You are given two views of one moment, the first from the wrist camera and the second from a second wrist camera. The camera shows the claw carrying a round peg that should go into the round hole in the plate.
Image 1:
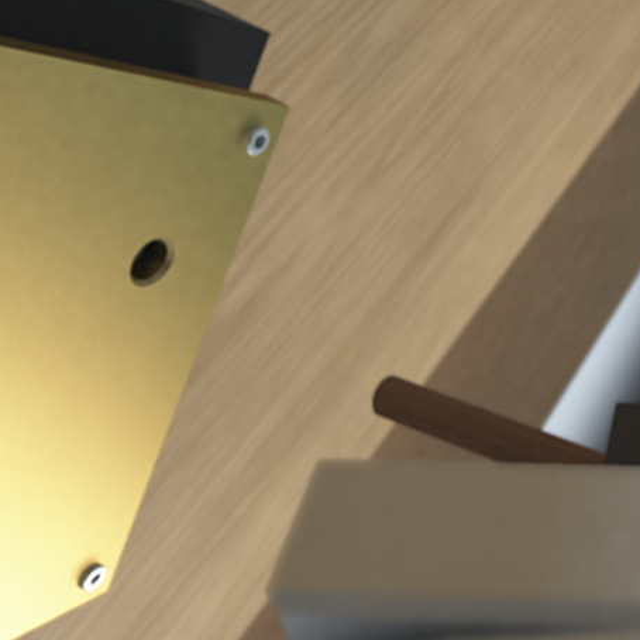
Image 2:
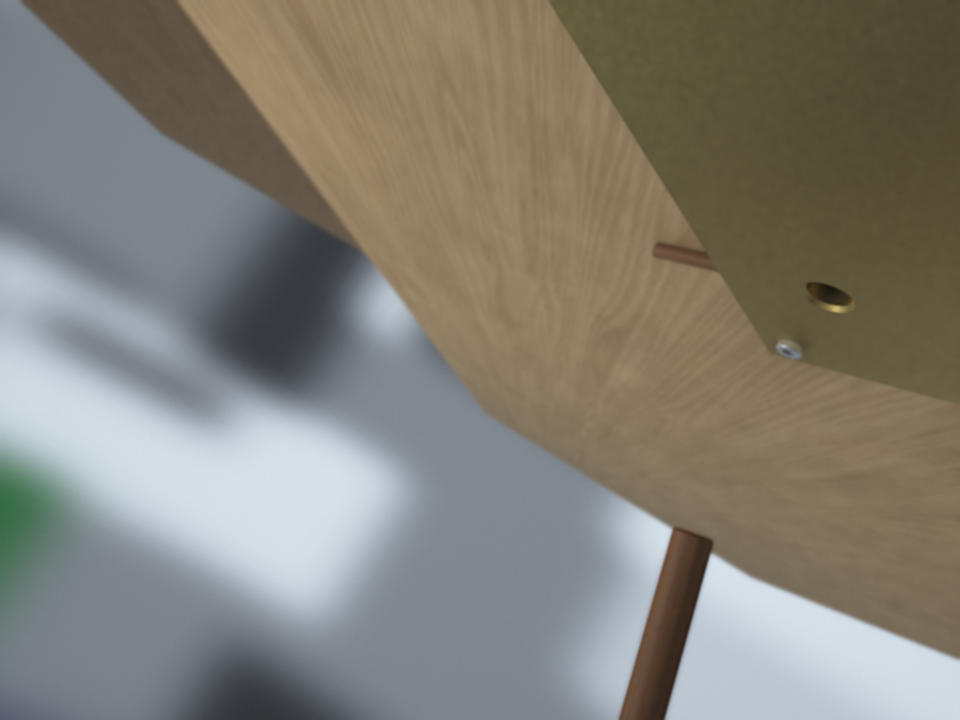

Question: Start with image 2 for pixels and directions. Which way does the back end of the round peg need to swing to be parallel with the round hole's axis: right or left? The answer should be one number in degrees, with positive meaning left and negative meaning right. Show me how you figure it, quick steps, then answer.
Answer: Tip at (693, 533)
20 mm back along its center line: (650, 688)
If it were straight, that would be at (614, 673)
The difference has a component of 39.3 px right
At about 8.91 px/mm, that's 39.3 / 8.91 = 4.4 mm
Its back end leans asin(4.4 / 20) = 13° that way, so its tip points left
So: 13
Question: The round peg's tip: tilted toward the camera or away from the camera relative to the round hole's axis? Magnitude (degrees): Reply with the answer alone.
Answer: 7 deg toward
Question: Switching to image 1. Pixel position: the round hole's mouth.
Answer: (152, 262)
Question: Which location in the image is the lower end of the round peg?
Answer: (384, 394)
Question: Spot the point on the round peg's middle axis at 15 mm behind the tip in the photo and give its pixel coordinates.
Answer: (487, 434)
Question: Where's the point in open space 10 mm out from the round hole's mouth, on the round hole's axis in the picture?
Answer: (212, 296)
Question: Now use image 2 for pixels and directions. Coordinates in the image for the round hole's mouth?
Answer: (826, 297)
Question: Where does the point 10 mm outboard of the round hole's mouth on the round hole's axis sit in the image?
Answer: (792, 359)
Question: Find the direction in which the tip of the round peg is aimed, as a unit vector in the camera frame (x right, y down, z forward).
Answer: [0.31, -0.95, 0.10]
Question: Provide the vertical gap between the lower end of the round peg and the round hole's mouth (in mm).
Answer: 36.8
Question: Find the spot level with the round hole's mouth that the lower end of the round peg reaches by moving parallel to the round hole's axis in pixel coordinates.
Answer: (826, 297)
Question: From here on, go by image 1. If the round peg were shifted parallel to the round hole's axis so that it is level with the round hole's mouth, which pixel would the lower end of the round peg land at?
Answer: (152, 262)
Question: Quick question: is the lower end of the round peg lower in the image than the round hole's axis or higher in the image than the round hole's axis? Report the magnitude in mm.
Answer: 0.1 mm lower
